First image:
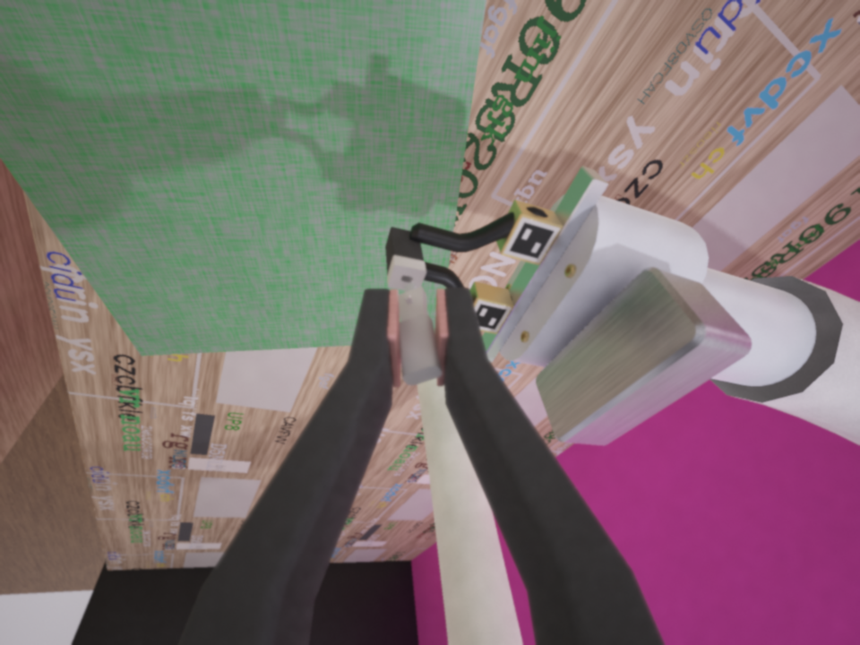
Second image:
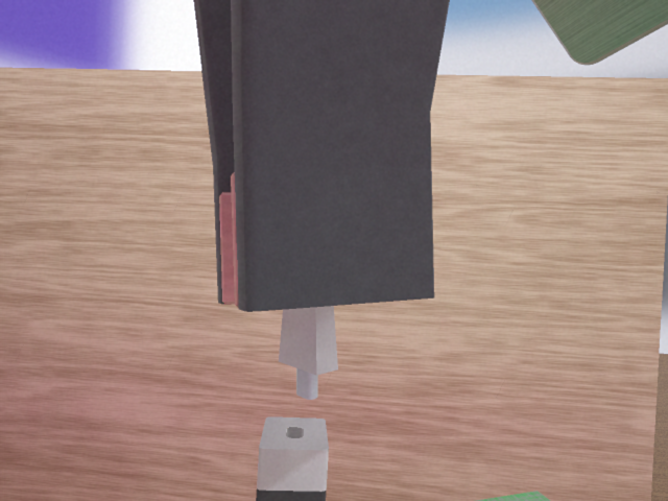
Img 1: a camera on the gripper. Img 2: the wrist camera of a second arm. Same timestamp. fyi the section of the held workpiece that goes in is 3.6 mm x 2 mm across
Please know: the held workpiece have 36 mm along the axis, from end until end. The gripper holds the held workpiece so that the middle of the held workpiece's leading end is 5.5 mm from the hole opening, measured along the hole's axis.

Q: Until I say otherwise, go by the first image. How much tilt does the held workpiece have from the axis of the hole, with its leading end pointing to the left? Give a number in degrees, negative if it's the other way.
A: 0

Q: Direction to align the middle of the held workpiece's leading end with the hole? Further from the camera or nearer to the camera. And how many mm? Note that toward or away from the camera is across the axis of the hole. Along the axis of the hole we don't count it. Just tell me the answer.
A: 1 mm further

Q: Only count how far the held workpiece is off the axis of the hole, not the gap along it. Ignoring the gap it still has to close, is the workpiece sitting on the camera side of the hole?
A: Yes

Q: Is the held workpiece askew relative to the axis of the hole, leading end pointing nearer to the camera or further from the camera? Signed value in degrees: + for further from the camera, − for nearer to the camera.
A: -3

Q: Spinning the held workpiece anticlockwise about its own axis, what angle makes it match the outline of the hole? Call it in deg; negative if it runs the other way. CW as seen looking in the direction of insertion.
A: -39

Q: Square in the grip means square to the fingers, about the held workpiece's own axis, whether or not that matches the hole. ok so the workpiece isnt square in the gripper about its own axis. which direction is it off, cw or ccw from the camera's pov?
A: ccw

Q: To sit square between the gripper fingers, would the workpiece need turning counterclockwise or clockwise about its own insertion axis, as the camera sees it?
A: Clockwise
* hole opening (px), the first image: (406, 279)
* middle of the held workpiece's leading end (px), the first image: (409, 285)
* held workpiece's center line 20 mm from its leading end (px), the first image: (416, 331)
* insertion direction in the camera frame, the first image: [-0.12, -0.69, 0.71]
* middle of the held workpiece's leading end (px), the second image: (307, 395)
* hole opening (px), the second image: (295, 432)
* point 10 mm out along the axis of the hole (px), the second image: (298, 365)
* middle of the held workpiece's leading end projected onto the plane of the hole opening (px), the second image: (304, 432)
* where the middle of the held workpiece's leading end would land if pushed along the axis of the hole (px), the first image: (408, 275)

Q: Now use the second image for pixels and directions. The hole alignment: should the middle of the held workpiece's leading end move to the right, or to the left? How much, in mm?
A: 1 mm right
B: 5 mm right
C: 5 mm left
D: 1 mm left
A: D

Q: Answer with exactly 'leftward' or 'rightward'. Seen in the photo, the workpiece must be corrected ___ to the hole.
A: leftward

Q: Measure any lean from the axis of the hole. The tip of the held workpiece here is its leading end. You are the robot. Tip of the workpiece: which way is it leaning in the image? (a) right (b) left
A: a

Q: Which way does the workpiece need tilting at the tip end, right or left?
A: Left
